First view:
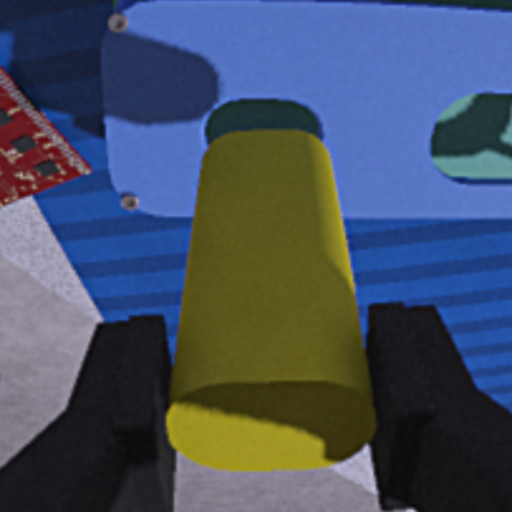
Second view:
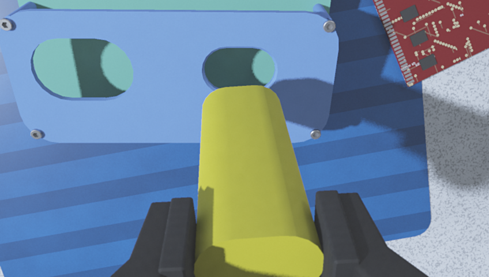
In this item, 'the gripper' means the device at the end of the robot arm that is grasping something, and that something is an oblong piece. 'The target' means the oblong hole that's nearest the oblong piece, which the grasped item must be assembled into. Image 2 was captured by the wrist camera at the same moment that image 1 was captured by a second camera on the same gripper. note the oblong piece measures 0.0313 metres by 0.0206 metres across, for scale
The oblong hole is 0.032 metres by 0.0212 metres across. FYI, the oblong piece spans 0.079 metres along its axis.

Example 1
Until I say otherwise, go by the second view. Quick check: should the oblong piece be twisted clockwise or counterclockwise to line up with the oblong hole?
clockwise
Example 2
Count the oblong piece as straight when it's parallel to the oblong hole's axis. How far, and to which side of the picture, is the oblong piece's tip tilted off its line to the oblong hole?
2° to the left
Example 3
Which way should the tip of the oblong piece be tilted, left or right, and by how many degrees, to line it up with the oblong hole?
Right, 2 degrees
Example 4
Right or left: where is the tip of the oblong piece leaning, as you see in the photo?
left
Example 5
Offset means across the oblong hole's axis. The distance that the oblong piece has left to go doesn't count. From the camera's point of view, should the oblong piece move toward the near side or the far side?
Toward the near side.
